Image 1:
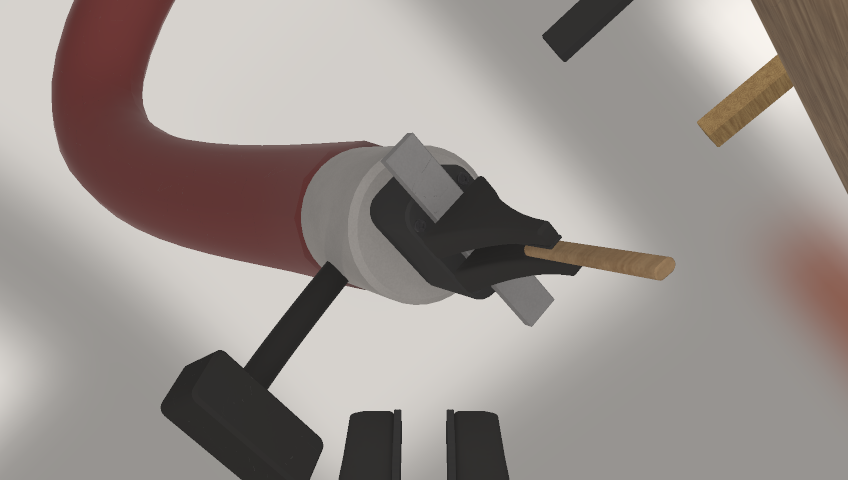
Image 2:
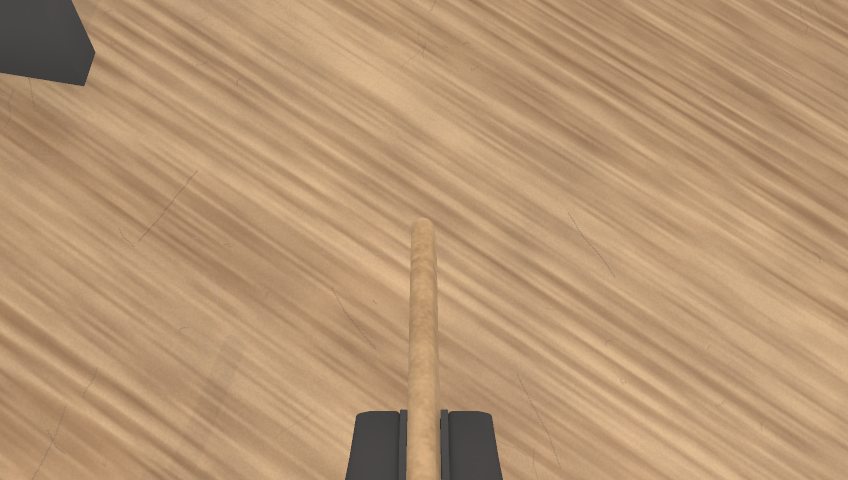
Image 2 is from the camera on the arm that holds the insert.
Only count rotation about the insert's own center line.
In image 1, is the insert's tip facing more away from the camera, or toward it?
Toward
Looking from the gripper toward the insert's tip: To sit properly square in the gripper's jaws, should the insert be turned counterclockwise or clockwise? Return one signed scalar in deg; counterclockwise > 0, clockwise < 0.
-11
